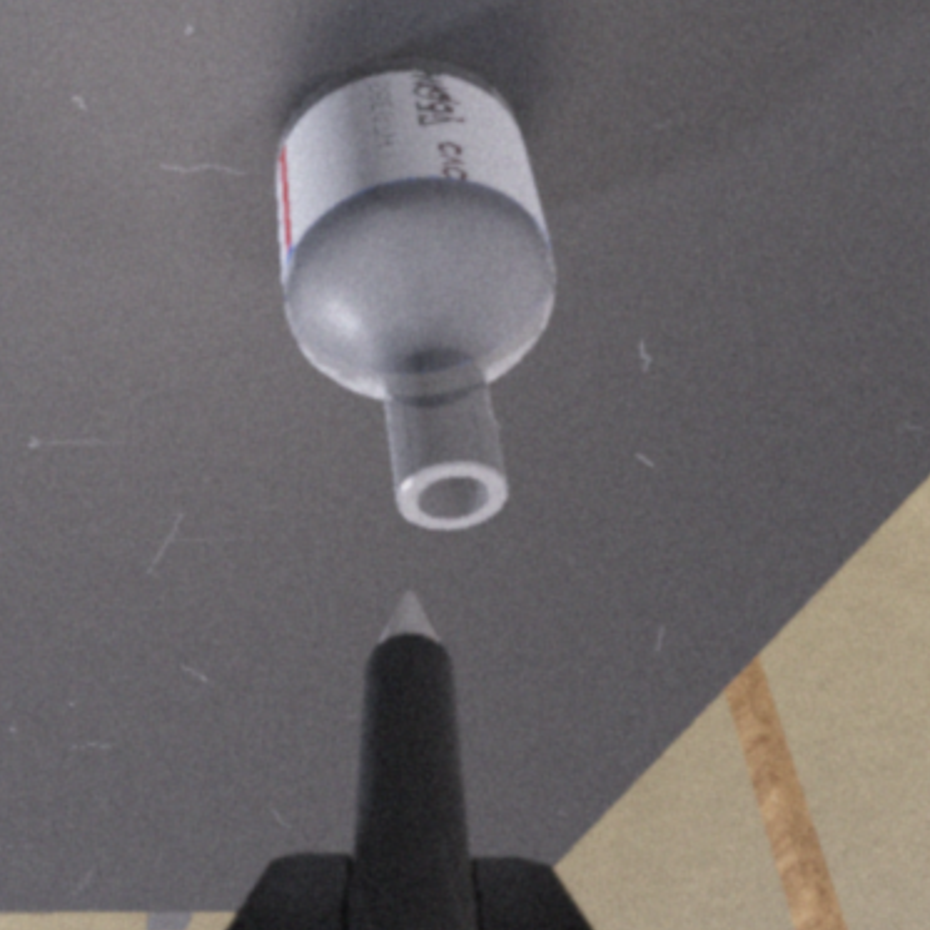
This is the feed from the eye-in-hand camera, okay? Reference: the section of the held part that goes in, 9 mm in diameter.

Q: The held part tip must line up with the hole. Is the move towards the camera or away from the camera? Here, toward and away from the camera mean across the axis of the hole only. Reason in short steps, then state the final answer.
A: Tip at (409, 597), hole at (453, 498)
Gap along the axis ≈ 12.3 mm
Pushed straight in, it lands at (399, 520)
Its miss has a component of 14.2 px away from the camera
Scale that way ≈ 4.33 px/mm
Offset = 14.2 / 4.33 = 3.3 mm
Answer: towards
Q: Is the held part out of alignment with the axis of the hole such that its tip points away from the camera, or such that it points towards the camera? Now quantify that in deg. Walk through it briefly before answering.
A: If it were straight, the held part would be seen about 58° from end-on
It's seen about 25° from end-on
Its tail end leans 58 - 25 = 33° towards the camera, so its tip points away from the camera
Answer: 33° away
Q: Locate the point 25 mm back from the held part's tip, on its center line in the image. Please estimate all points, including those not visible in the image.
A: (409, 693)
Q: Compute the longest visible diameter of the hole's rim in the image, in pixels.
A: 74
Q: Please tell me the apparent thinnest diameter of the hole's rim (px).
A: 43
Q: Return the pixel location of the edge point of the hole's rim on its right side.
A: (489, 493)
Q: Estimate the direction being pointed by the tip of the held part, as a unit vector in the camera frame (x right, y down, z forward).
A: [0.00, -0.28, 0.96]
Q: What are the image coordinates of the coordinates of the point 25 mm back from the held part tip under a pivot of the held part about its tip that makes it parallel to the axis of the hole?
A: (431, 781)
